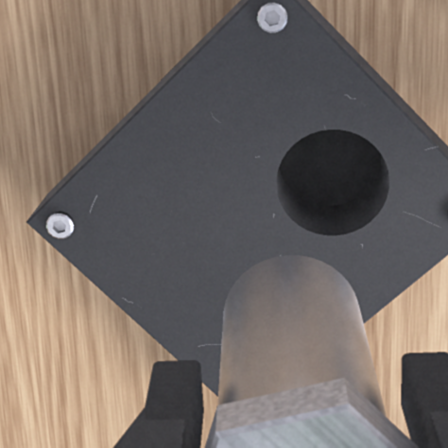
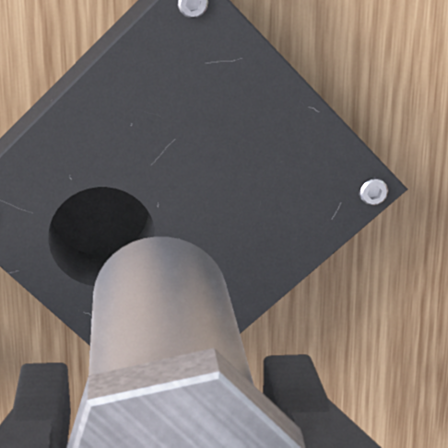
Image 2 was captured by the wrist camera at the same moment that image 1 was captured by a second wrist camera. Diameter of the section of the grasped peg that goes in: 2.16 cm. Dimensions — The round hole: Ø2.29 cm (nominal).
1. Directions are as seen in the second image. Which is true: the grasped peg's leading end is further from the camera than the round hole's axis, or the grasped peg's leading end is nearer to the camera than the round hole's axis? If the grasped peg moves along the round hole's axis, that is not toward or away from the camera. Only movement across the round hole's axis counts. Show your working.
The second image: tip at x=160, y=298, round hole at x=101, y=237
The first image: tip at x=291, y=317, round hole at x=332, y=183
Let g be the gap along the axis, d the offset away from the second image's camera, and s the offset to the right in the second image
s ≈ 9.1 mm
In the second image it looks 10.5 mm out along the axis: 0.37 g + 0.93 d - 0.06 s = 10.5
In the first image it looks 20.3 mm out along the axis: 0.33 g - 0.94 d - 0.02 s = 20.3
Solving: g = 45.0 mm, d = -6.0 mm
=> Nearer

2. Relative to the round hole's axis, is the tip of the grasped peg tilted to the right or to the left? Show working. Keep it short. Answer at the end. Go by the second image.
Tip at x=160, y=298
30 mm back along its center line: x=170, y=400
If it were straight, that would be at x=181, y=399
The difference has a component of 10.1 px to the left
At about 7.75 px/mm, that's 10.1 / 7.75 = 1.3 mm
Its rear end leans asin(1.3 / 30) = 2° that way, so its tip points to the right
=> Right
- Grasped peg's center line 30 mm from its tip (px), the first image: x=301, y=426
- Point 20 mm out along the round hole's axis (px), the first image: x=337, y=219
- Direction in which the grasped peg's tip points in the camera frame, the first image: [0.04, -0.31, 0.95]
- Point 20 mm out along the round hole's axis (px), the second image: x=104, y=276
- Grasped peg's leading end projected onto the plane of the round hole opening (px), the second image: x=140, y=205
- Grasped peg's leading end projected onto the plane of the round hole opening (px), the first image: x=291, y=215
